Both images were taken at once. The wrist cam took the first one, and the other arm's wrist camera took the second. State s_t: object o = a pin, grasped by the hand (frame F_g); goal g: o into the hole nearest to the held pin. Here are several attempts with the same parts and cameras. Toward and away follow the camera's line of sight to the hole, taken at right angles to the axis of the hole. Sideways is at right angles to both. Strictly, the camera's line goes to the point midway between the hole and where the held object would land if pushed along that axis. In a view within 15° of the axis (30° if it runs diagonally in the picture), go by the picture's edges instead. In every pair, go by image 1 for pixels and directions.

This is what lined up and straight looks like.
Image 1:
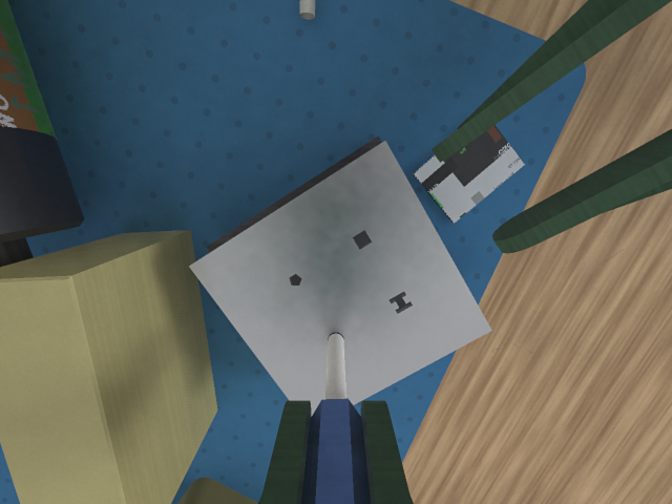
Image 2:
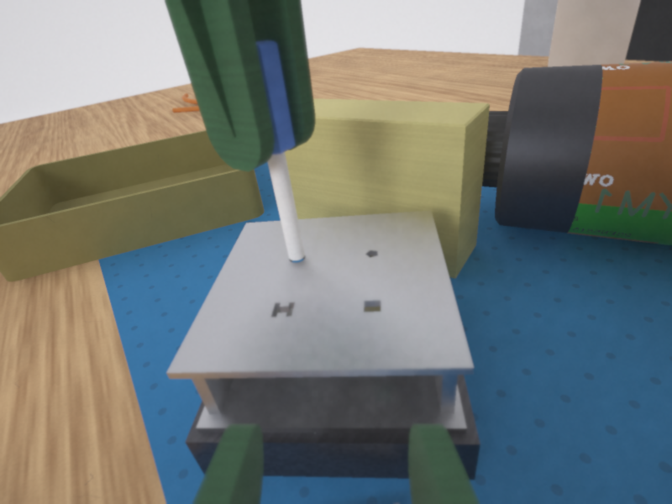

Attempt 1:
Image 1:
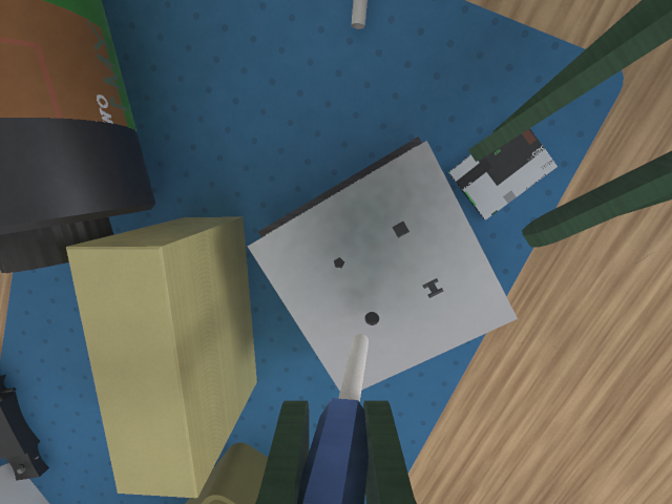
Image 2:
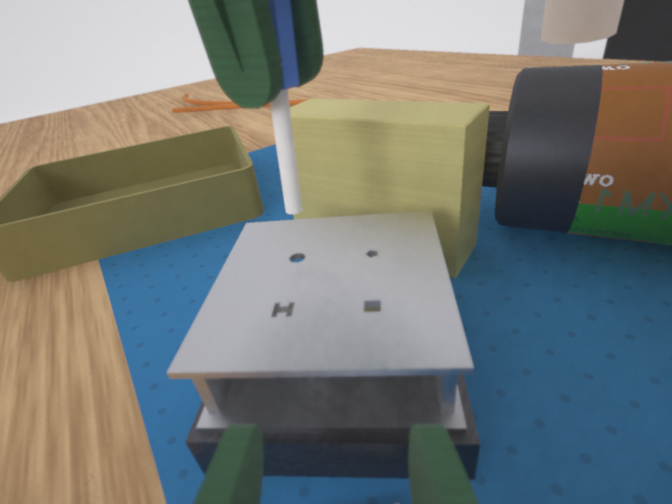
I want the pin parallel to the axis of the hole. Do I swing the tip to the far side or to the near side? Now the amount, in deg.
0.0 deg

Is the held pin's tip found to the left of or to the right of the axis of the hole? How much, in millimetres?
left, 3.5 mm
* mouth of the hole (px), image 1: x=372, y=318
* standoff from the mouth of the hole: 13.3 mm

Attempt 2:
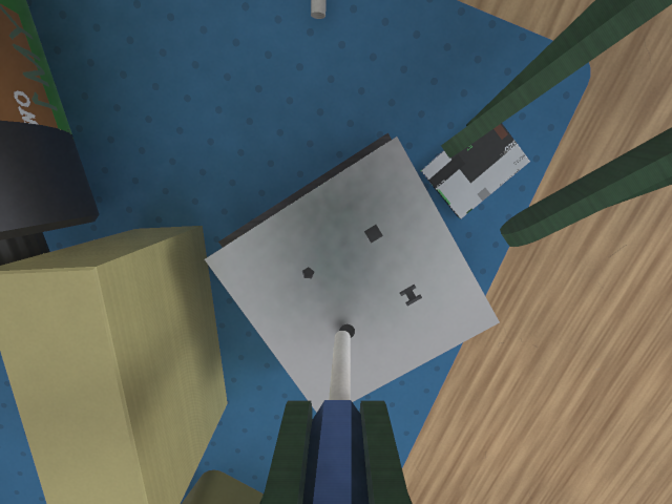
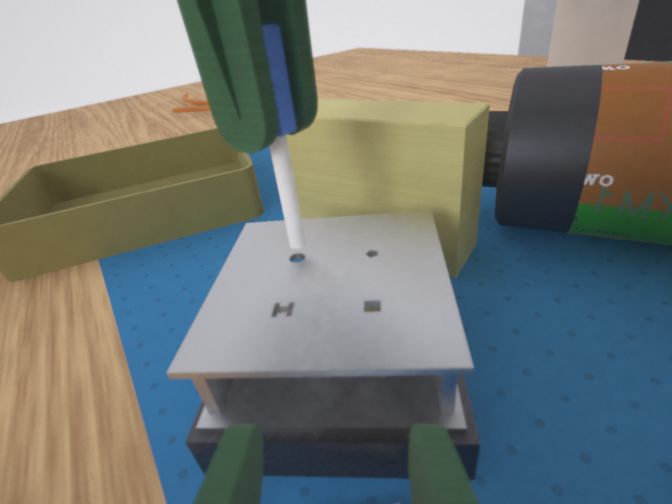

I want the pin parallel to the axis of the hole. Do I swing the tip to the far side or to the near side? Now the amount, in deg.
far side, 2.0 deg

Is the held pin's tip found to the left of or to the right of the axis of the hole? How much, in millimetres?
left, 1.5 mm
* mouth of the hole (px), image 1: x=347, y=331
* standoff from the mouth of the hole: 3.6 mm

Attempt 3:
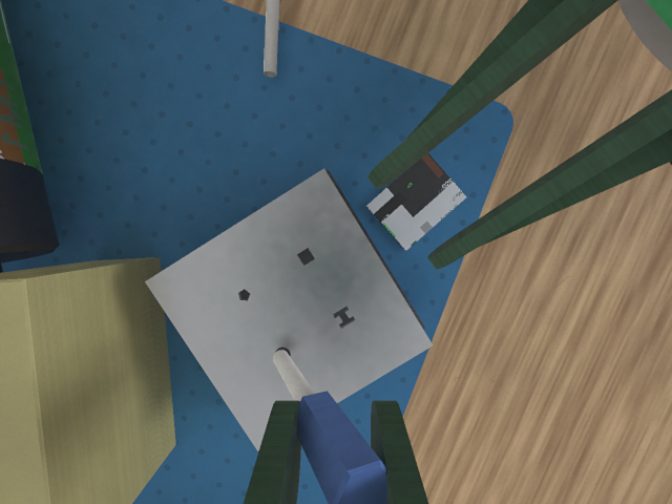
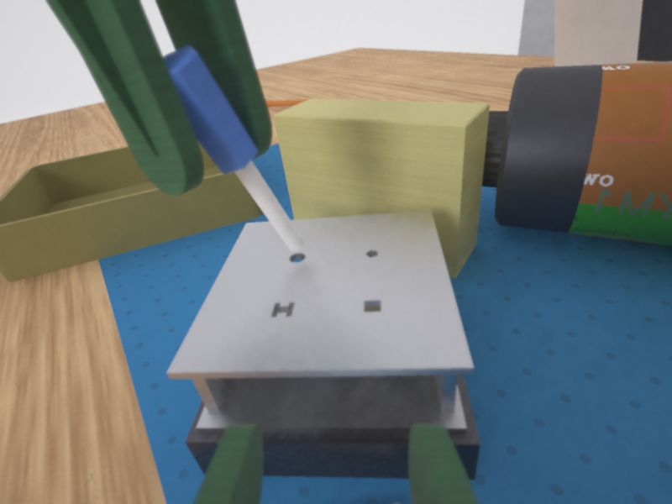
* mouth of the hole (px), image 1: x=282, y=354
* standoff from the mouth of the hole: 4.9 mm

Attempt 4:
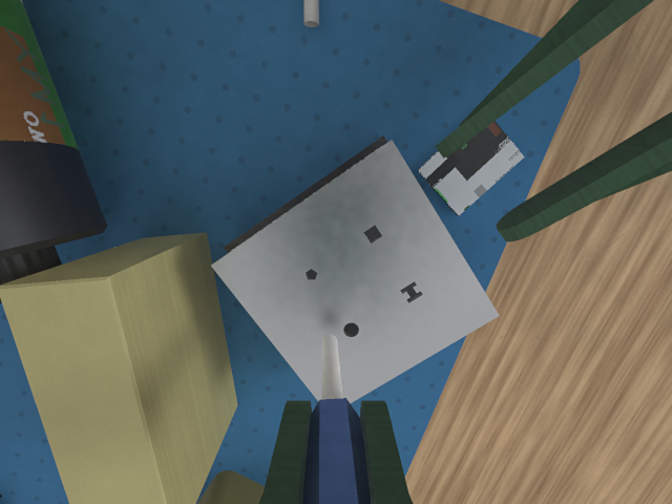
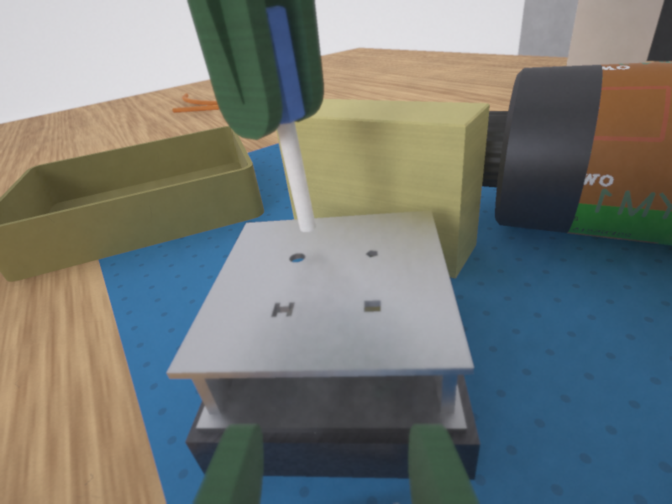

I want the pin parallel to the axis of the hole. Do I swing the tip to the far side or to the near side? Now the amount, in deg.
near side, 0.3 deg

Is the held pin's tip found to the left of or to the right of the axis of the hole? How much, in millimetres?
left, 6.7 mm
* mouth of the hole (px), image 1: x=351, y=329
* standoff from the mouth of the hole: 6.4 mm
